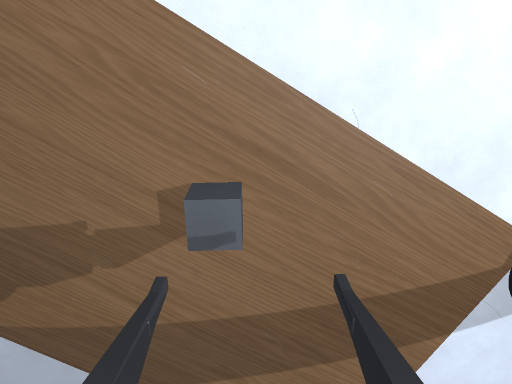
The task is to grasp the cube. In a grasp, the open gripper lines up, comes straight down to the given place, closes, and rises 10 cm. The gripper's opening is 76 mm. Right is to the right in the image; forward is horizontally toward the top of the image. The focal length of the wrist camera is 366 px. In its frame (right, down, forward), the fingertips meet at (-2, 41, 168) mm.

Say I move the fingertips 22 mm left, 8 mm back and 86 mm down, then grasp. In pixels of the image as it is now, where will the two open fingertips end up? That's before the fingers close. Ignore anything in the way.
(163, 223) and (274, 221)

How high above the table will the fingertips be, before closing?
27 mm

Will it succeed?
Yes

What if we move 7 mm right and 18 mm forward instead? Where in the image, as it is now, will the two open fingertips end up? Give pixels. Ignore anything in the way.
(180, 247) and (351, 245)

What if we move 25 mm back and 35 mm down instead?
(184, 286) and (316, 284)

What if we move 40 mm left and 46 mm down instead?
(115, 238) and (247, 237)
